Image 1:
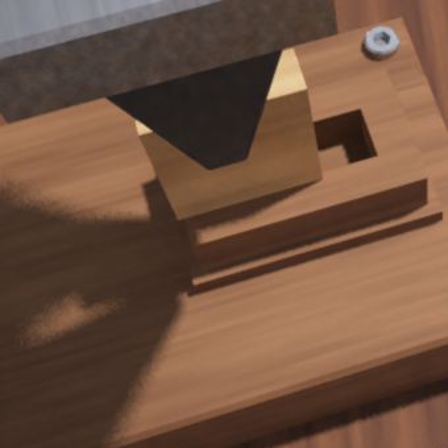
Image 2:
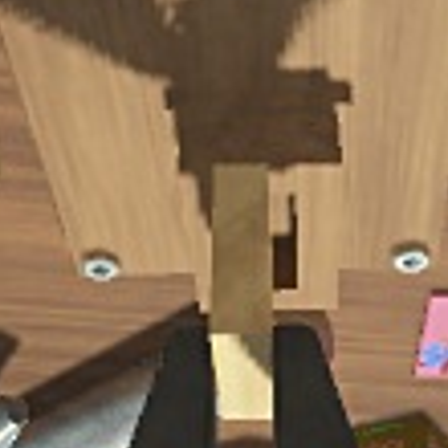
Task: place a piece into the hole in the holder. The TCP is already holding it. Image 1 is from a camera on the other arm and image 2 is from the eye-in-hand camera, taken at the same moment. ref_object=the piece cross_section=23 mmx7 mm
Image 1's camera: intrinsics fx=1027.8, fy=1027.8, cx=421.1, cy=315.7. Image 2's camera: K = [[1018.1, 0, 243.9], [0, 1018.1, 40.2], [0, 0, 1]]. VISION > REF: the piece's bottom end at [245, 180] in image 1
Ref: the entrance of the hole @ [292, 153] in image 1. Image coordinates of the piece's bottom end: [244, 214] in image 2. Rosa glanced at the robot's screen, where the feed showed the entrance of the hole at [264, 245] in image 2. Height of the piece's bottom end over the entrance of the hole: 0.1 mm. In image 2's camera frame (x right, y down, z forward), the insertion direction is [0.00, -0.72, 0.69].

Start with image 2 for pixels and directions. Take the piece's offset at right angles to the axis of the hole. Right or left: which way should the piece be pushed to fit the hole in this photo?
It should be pushed to the right.
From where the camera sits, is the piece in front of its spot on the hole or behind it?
in front
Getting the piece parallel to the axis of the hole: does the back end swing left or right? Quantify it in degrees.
0 degrees
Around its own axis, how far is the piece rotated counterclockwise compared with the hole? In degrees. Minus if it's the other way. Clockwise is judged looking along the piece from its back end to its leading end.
0
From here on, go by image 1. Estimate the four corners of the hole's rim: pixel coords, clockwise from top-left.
[206, 151], [360, 108], [378, 156], [221, 201]
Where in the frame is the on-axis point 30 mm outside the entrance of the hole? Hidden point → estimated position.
[265, 32]
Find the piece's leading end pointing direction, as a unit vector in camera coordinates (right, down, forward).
[0.00, 0.38, 0.93]
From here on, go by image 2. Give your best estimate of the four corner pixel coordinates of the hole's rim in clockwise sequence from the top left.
[227, 195], [295, 193], [297, 289], [237, 291]
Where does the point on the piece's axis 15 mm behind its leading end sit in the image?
[244, 312]
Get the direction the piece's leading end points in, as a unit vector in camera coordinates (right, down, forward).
[0.00, -0.72, 0.69]
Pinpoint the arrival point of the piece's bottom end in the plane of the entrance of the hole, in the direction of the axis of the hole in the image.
[244, 213]
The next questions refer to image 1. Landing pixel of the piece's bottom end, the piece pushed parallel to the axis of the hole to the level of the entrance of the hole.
[245, 181]
